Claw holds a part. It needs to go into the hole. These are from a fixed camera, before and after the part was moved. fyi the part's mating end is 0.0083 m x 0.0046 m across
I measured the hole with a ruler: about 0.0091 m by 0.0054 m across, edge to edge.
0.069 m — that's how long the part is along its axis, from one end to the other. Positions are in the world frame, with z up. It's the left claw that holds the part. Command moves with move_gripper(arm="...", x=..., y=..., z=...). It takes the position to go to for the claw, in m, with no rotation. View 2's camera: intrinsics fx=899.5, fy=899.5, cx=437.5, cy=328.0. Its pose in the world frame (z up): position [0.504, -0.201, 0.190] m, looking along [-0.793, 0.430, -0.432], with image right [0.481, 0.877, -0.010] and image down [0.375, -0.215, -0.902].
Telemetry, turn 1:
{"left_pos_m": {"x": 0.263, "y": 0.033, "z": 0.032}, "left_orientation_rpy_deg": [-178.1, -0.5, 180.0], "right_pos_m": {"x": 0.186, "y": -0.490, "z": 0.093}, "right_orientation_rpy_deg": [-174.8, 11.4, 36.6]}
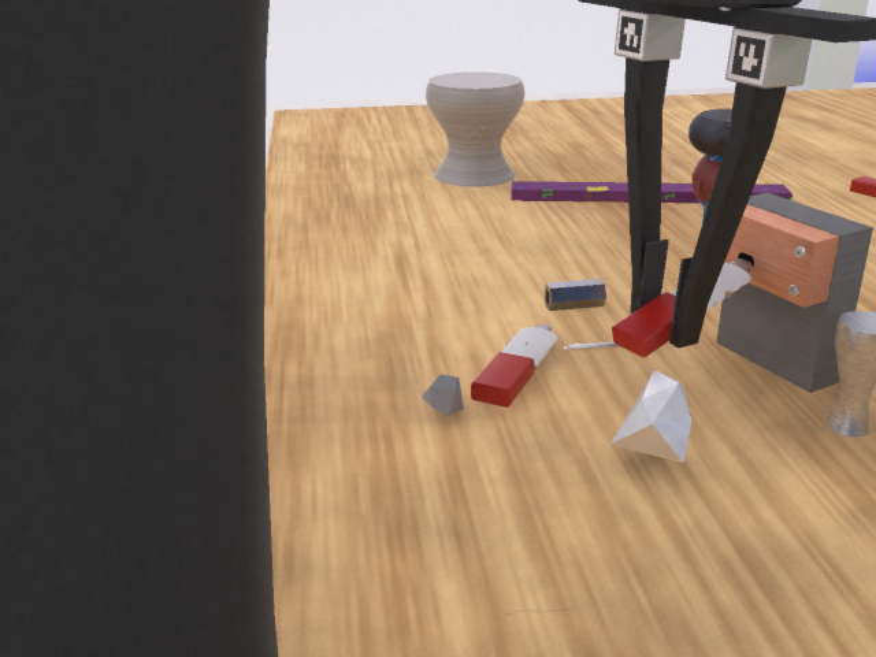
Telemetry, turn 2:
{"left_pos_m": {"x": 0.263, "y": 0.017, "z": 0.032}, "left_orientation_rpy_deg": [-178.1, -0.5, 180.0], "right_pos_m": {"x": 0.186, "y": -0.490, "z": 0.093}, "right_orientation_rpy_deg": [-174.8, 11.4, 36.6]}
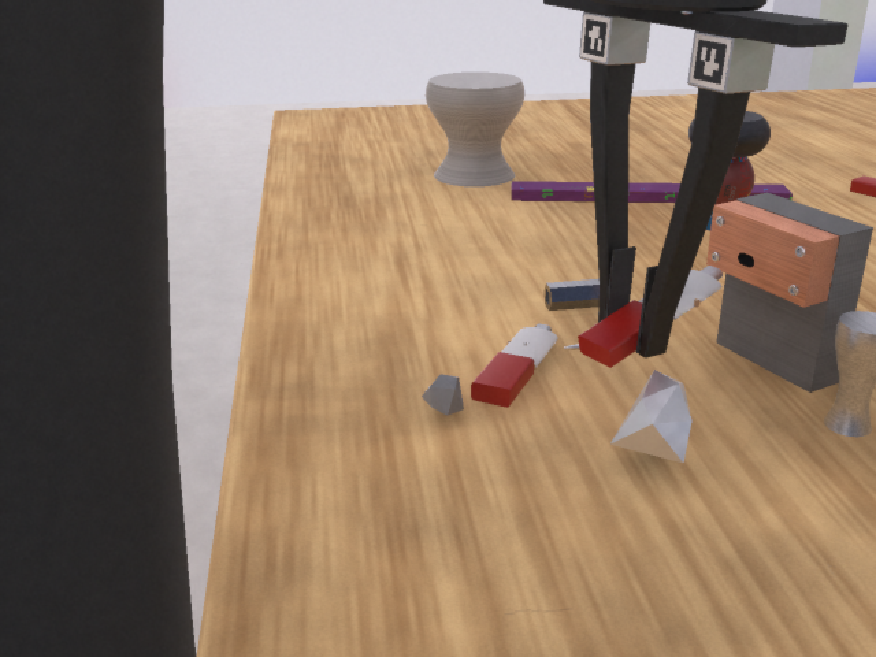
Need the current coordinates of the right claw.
{"x": 0.186, "y": -0.490, "z": 0.093}

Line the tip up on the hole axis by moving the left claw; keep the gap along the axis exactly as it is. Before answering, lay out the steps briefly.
Now at {"x": 0.263, "y": 0.017, "z": 0.032}
Move by {"x": 0.000, "y": 0.000, "z": 0.002}
x: 0.263 + 0.000 = 0.263
y: 0.017 + 0.000 = 0.017
z: 0.032 + 0.002 = 0.034
So: move_gripper(arm="left", x=0.263, y=0.017, z=0.034)

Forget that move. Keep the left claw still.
move_gripper(arm="left", x=0.263, y=0.017, z=0.032)

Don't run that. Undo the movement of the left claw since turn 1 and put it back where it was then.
move_gripper(arm="left", x=0.263, y=0.033, z=0.032)
